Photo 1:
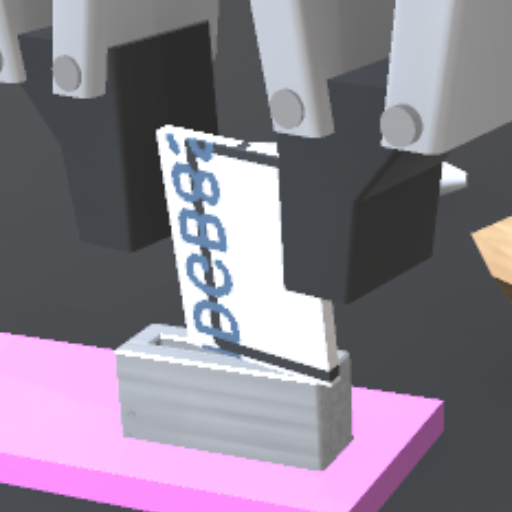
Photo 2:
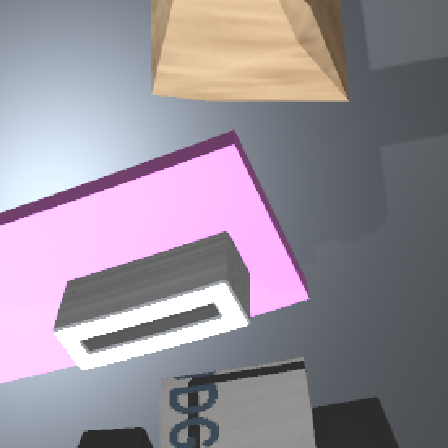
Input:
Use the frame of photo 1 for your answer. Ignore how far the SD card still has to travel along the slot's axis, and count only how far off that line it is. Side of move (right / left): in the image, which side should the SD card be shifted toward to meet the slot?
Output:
Left
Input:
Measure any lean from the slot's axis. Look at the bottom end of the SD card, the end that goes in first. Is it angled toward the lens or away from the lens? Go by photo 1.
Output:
away
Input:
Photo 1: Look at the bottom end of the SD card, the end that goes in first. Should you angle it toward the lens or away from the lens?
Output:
toward
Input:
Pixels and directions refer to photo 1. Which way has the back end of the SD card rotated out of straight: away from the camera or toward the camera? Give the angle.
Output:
Toward the camera, 7°
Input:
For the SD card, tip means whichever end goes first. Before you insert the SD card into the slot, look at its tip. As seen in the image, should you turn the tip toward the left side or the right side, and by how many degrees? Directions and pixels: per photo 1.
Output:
The left side, 4 degrees
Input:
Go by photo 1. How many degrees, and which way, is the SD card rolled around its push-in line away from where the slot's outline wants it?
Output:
12° clockwise.
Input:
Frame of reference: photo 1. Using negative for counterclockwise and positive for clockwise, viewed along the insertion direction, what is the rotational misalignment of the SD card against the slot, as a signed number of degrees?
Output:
+12°
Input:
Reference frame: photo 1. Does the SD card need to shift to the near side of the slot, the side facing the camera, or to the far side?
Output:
far
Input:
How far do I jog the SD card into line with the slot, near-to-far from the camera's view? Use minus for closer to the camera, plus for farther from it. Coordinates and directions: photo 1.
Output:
+14 mm
